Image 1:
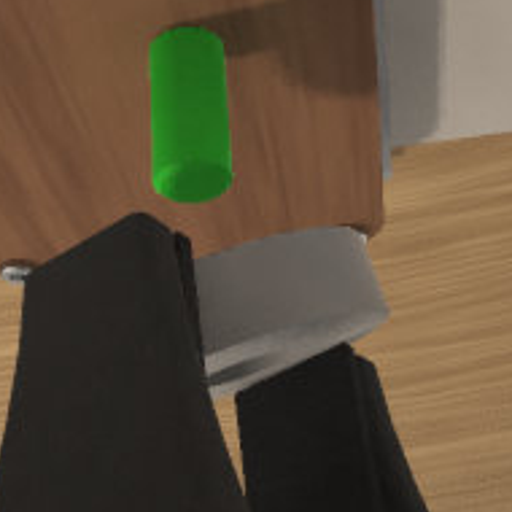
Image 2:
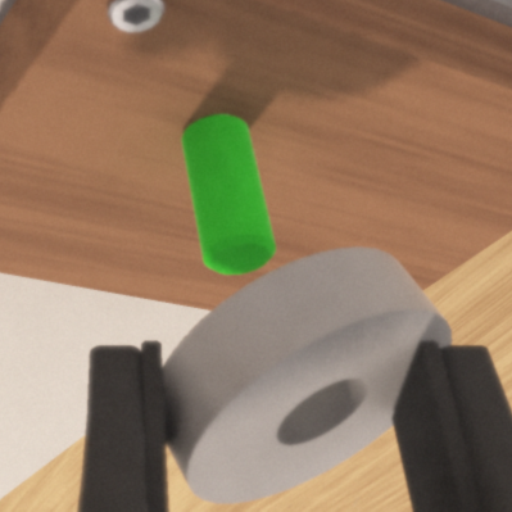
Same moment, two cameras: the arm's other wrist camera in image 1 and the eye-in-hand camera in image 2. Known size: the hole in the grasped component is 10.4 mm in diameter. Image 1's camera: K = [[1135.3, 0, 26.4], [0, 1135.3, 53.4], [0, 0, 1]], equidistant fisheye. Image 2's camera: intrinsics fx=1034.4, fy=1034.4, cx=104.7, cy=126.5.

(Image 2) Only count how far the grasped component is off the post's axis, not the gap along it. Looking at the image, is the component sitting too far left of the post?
No
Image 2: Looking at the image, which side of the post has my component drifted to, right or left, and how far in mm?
Right, 2 mm
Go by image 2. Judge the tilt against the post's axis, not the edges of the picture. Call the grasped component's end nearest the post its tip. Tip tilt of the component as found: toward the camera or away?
As found, the tip is tilted 3° away from the camera.
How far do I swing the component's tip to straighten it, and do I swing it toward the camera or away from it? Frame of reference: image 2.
3°, toward the camera
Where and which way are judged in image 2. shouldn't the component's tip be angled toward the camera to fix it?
yes
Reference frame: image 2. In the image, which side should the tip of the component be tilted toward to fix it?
Right
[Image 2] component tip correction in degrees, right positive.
20
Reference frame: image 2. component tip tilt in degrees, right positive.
-20
